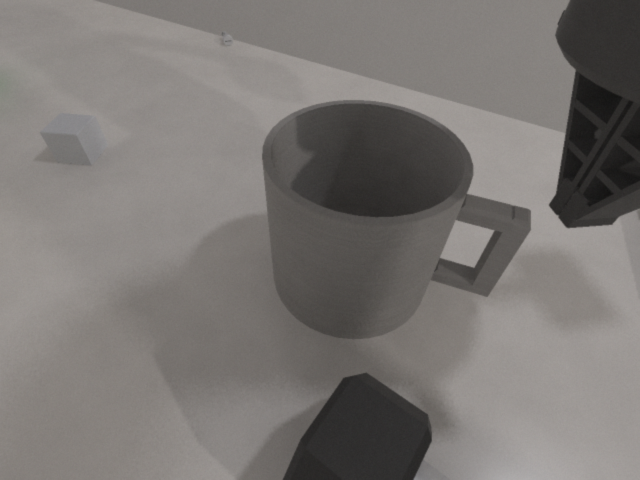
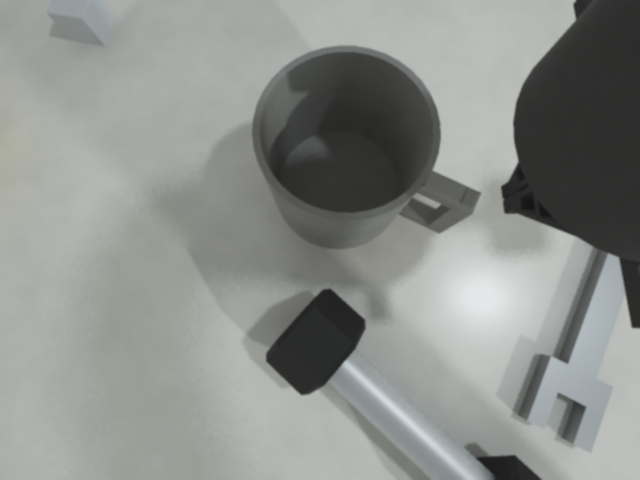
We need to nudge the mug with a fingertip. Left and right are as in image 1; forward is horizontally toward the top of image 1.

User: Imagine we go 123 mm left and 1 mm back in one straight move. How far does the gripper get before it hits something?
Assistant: About 10 mm
